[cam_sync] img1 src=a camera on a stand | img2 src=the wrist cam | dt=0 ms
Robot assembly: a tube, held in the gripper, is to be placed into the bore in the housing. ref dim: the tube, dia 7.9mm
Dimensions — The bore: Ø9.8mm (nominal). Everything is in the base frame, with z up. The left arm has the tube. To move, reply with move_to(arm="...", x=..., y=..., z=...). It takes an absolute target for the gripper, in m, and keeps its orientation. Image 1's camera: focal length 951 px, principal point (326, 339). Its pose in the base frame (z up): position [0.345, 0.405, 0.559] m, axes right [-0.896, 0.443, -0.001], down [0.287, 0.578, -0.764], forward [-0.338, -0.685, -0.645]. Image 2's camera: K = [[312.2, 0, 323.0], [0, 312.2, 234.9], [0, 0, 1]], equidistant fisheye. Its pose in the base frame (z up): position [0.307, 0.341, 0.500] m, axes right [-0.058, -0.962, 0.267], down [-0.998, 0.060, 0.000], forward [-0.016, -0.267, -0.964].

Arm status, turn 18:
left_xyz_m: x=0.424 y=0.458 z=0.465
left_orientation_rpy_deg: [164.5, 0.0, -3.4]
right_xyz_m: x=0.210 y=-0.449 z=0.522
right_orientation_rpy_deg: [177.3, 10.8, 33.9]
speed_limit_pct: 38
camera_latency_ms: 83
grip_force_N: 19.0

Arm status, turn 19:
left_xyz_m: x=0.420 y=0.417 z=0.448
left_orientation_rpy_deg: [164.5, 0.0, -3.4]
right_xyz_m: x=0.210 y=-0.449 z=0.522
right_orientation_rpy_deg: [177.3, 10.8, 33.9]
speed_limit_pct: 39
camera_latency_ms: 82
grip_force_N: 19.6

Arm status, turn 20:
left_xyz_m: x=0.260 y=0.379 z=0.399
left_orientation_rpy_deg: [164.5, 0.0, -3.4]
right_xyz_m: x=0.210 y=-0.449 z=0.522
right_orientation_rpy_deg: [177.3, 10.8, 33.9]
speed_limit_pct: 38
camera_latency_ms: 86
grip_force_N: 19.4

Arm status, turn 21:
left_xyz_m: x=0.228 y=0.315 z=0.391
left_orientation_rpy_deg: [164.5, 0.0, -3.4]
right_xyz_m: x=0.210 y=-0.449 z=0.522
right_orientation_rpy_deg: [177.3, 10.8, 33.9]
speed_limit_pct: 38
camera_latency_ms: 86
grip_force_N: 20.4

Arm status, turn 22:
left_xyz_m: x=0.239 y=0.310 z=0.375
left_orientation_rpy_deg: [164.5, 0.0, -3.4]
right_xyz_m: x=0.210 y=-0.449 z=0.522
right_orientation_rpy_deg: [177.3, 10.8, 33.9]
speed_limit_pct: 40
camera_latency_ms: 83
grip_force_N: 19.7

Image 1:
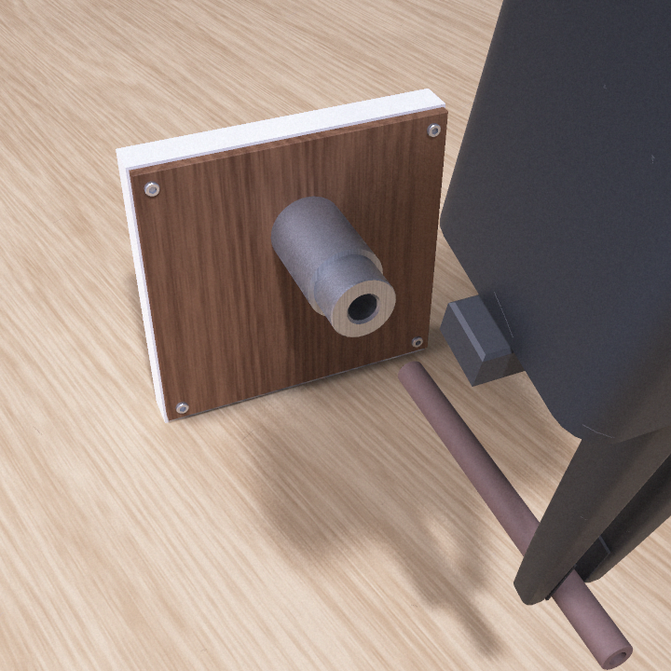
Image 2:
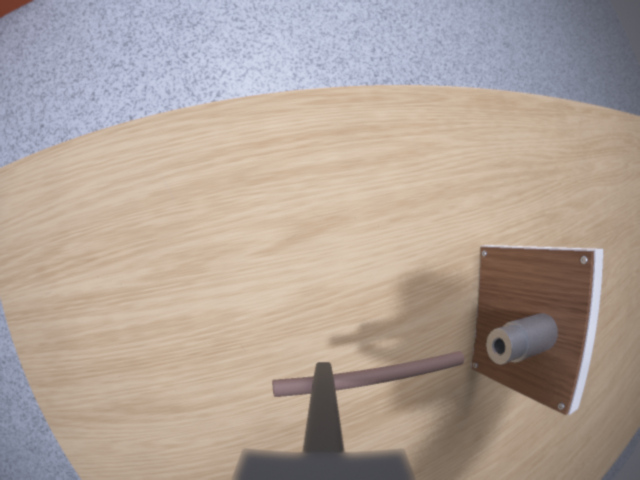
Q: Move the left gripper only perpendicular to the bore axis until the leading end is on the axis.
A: move_to(arm="left", x=0.239, y=0.310, z=0.375)
